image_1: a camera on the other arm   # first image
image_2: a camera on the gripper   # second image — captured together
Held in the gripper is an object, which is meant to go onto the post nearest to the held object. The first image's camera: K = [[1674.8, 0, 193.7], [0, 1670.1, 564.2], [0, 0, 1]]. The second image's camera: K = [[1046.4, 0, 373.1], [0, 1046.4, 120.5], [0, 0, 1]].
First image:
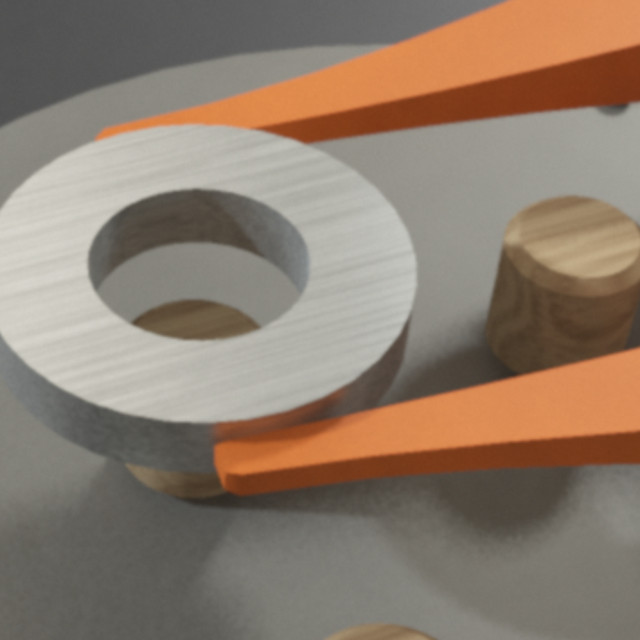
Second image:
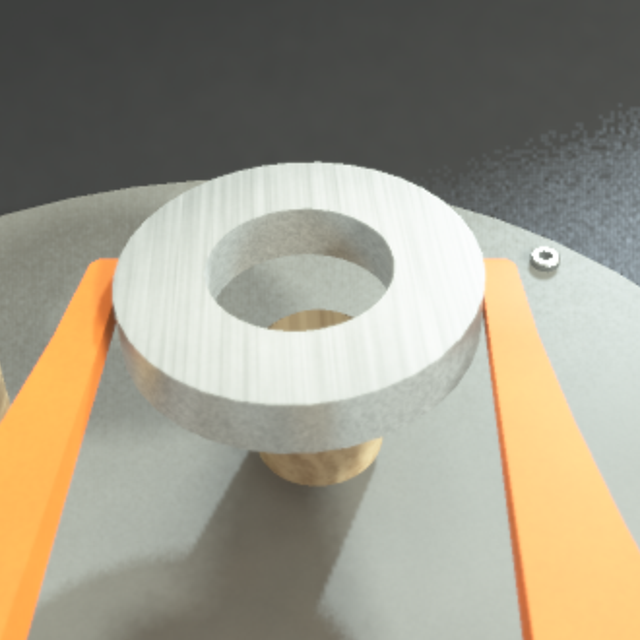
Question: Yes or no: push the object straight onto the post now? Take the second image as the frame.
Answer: Yes. It's lined up and straight, so guide it straight on.
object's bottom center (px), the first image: (198, 315)
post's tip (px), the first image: (194, 343)
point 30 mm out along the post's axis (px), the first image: (196, 178)
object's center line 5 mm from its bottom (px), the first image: (198, 288)
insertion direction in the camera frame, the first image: [-0.01, 0.60, 0.80]
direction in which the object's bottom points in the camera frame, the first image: [-0.01, 0.61, 0.79]
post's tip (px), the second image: (315, 346)
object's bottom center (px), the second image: (302, 312)
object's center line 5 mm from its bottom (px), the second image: (301, 289)
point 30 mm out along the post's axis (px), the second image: (308, 200)
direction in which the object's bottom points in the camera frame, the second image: [0.00, 0.85, 0.53]
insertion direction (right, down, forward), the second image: [0.01, 0.85, 0.53]
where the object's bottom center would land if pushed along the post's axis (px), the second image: (304, 346)
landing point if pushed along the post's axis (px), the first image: (197, 353)
